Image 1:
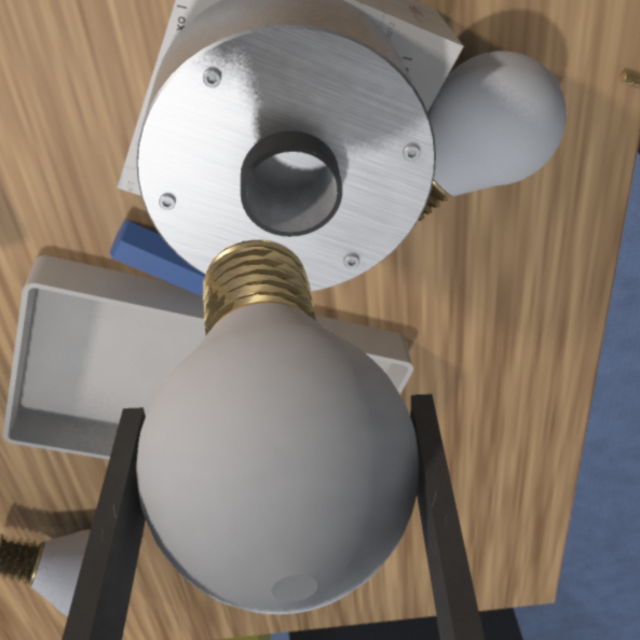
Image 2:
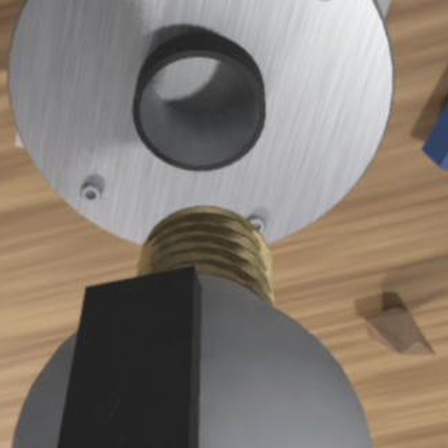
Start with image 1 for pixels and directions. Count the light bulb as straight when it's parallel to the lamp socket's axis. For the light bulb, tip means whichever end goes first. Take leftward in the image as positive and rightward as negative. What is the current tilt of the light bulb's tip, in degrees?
4°
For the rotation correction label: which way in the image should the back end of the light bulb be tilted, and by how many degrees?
Left, 4°
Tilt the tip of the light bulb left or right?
Right
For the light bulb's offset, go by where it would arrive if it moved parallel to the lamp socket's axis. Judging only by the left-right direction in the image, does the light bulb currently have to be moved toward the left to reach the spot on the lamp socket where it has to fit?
No
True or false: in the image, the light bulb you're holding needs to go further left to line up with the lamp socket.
False
